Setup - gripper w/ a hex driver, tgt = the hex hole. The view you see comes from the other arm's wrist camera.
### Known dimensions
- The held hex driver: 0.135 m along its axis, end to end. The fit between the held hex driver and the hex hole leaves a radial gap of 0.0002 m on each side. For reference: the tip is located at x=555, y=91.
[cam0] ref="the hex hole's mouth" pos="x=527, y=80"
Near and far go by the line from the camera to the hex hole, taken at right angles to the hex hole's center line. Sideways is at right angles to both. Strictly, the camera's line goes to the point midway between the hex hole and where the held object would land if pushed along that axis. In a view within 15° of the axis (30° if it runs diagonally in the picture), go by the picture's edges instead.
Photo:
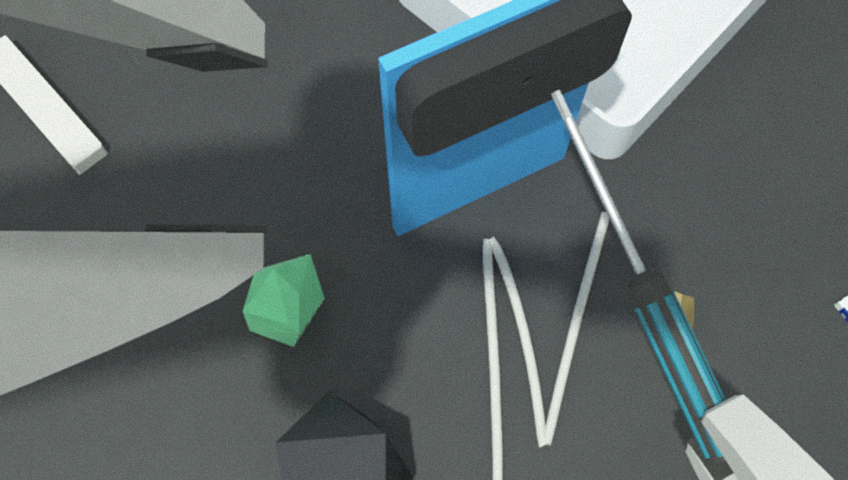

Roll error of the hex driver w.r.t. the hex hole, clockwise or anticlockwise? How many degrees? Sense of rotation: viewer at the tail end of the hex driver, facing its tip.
Can't tell exactly from this view: somewhere between 23° clockwise and 21° anticlockwise. I'd look again from closer, or from another side.

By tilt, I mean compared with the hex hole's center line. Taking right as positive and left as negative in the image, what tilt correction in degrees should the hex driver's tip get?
-7°

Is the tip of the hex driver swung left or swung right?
It's swung right.

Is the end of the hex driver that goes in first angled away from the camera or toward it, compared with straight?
toward

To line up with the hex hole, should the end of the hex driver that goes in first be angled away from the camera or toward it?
away

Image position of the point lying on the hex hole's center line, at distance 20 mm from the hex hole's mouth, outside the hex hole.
x=556, y=127

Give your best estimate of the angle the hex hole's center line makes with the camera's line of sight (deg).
66°

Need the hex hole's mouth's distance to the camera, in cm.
31.5 cm

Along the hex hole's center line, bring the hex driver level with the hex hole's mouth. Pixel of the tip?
x=542, y=71
